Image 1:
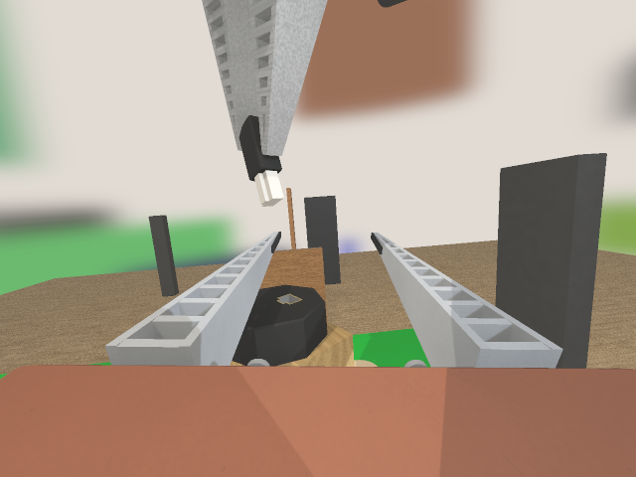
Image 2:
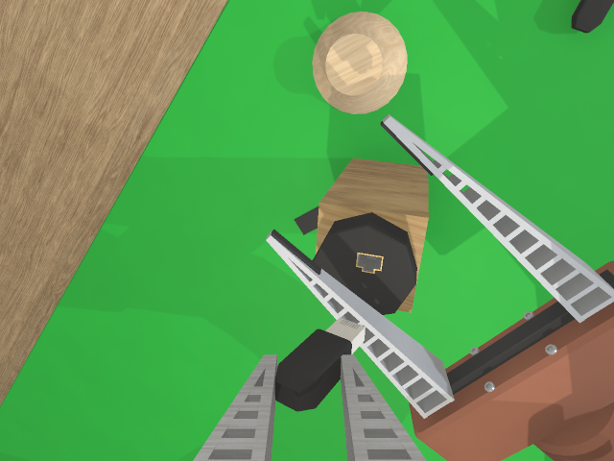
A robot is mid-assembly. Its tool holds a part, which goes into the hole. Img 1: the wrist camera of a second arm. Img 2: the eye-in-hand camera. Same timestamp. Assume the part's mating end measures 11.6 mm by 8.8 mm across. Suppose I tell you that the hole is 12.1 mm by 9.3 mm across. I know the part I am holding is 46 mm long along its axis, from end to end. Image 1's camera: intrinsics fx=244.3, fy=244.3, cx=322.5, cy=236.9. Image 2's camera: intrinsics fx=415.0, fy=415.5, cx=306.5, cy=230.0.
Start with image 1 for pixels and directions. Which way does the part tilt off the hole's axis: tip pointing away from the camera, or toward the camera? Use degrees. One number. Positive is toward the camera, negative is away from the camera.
16
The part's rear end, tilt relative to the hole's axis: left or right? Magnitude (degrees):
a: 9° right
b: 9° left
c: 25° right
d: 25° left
b
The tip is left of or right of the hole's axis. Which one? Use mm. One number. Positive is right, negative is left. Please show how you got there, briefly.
Tip at (272, 202), hole at (289, 298)
Gap along the axis ≈ 53.5 mm
Pushed straight in, it lands at (282, 301)
Its miss has a component of 7.2 px left
Scale that way ≈ 1.84 px/mm
Offset = 7.2 / 1.84 = 3.9 mm
Final answer: -3.9
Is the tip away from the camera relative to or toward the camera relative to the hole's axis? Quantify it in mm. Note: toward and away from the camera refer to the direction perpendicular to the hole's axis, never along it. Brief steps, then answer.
Image 1: tip at (272, 202), hole at (289, 298)
Image 2: tip at (352, 328), hole at (369, 261)
Let g be the gap along the axis, d the offset away from image 1's camera, and s the offset to the right in image 1
s ≈ -3.9 mm
In image 1 it looks 48.9 mm out along the axis: 0.93 g + 0.37 d + 0.01 s = 48.9
In image 2 it looks 0.7 mm across the axis (right is positive): -0.93 d + 0.37 s = 0.7
Solving: g = 53.5 mm, d = -2.3 mm
Final answer: 2.3 mm toward
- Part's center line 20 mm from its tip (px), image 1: (263, 166)
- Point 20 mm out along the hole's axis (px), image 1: (286, 264)
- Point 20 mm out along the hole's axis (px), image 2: (364, 279)
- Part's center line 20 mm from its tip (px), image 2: (327, 354)
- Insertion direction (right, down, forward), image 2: [0.26, -0.36, 0.89]
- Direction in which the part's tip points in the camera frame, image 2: [0.55, -0.30, 0.78]
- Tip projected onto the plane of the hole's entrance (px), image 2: (368, 269)
